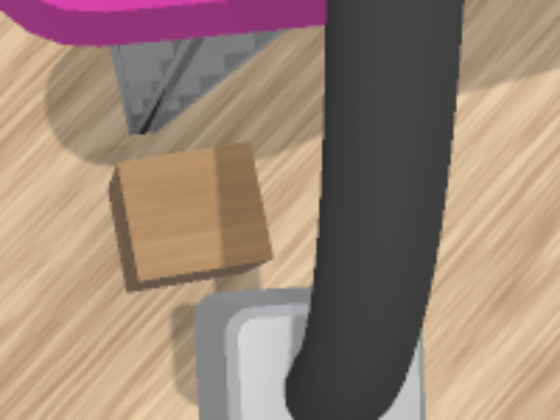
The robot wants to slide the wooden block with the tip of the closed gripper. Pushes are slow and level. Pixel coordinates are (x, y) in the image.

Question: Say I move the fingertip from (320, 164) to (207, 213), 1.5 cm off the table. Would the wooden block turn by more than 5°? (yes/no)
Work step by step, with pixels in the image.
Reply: In the image, it goes mostly left.
The center of mass is at (184, 221).
The push's line passes through the center of mass.
Pushing left, through the center of mass, slides it with almost no turn.
Answer: no
